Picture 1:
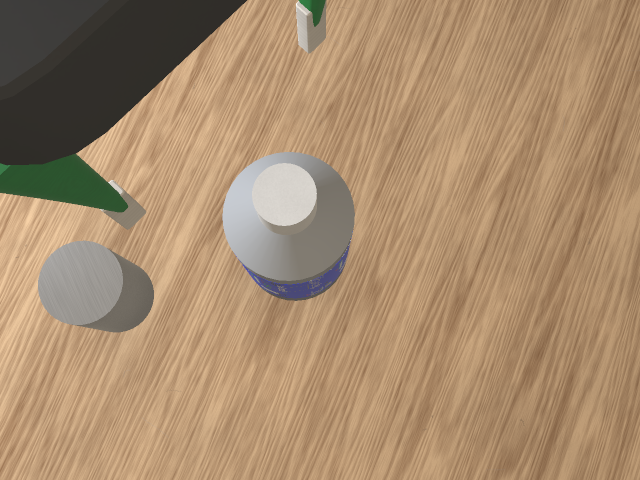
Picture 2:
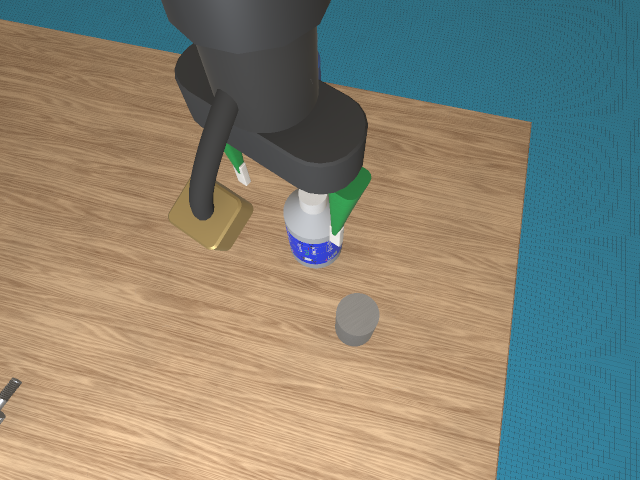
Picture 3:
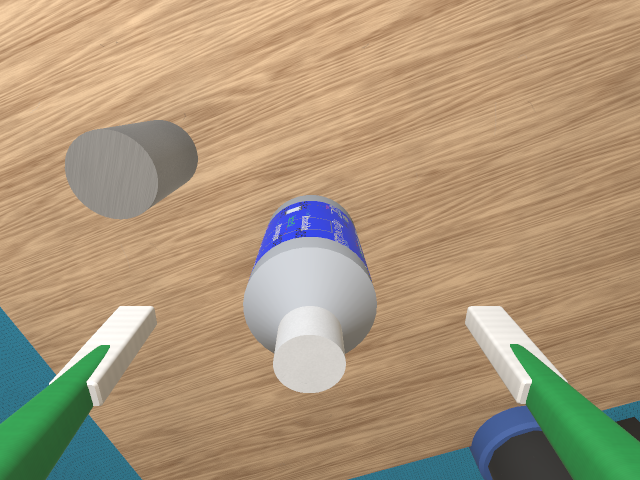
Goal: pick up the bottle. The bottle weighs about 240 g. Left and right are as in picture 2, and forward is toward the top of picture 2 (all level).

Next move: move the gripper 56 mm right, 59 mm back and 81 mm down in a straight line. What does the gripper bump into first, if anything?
Nothing
